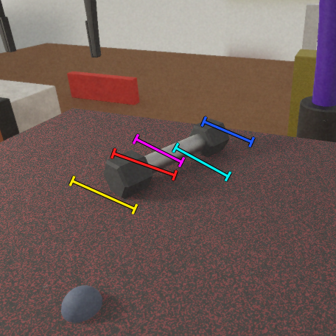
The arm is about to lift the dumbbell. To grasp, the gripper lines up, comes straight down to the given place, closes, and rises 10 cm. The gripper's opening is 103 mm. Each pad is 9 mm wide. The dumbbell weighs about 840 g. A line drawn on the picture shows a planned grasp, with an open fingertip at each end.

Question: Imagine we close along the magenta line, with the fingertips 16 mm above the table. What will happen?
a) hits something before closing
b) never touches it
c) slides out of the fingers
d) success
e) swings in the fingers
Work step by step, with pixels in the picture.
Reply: Open fingertips: [135, 139] and [181, 162]
Way in: clear.
The fingers overlap it by 18 mm from their tips.
Width at the pads: 23 mm
Once gripped, the pads press on it head-on.
Weight: about 840 g
Center of mass: [172, 154], 1 mm horizontally from the middle of where it's gripped
The pads can hold that.
Answer: d
